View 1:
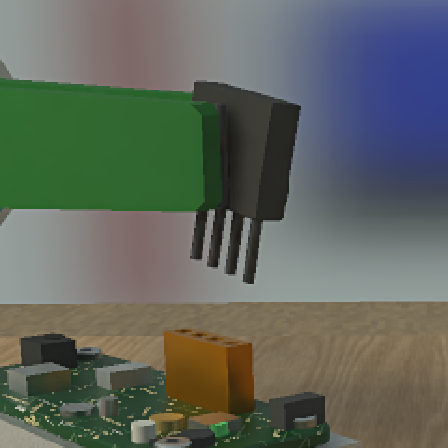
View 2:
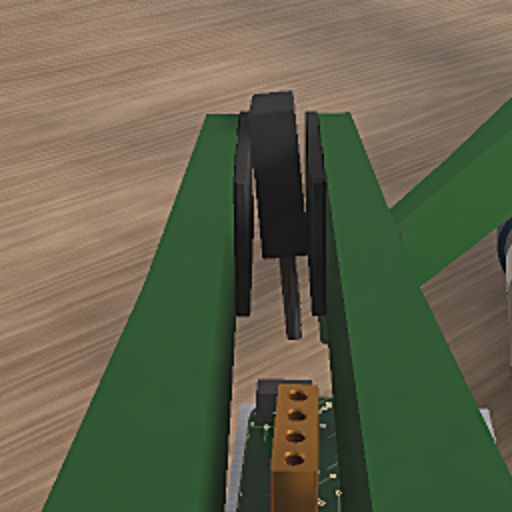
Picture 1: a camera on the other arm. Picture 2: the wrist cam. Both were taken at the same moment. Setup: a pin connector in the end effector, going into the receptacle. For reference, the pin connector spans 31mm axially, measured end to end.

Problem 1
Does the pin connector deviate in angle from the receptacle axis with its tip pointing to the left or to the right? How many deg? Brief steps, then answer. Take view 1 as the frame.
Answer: Tip at (221, 270)
30 mm back along its center line: (246, 95)
If it were straight, that would be at (214, 92)
The difference has a component of 31.1 px to the right
At about 5.96 px/mm, that's 31.1 / 5.96 = 5.2 mm
Its top leans asin(5.2 / 30) = 10° that way, so its tip points to the left
=> left, 10 degrees
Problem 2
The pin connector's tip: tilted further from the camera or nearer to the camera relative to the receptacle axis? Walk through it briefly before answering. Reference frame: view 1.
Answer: If it were straight, the pin connector would be seen about 82° from end-on
It's seen about 77° from end-on
Its top leans 82 - 77 = 5° nearer to the camera, so its tip points further from the camera
=> further
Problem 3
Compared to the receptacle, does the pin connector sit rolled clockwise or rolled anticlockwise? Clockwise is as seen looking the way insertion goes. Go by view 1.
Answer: anticlockwise
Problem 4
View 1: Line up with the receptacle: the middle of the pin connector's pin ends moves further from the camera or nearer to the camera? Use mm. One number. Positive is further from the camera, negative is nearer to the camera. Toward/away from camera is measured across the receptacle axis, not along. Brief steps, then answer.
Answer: View 1: tip at (221, 270), receptacle at (206, 336)
View 2: tip at (294, 320), receptacle at (295, 425)
Let g be the gap along the axis, d the offset away from view 1's camera, and s the offset to the right in view 1
s ≈ 3.1 mm
In view 1 it looks 11.5 mm out along the axis: 0.98 g + 0.19 d = 11.5
In view 2 it looks 13.4 mm out along the axis: 0.86 g - 0.42 d + 0.3 s = 13.4
Solving: g = 12.5 mm, d = -4.1 mm
=> 4.1
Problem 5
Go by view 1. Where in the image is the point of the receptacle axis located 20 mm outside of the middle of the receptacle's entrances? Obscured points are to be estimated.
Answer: (202, 225)
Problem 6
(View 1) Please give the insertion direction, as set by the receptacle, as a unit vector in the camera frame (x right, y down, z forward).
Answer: [0.03, 0.96, 0.27]
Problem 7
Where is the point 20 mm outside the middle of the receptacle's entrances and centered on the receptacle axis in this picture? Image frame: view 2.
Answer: (294, 286)
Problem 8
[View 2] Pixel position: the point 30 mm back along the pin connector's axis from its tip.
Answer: (272, 104)
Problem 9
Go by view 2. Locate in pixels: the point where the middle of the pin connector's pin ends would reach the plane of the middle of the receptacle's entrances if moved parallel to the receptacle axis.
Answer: (295, 404)
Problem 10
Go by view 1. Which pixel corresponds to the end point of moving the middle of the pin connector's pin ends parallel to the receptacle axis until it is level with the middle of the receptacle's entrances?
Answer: (224, 340)
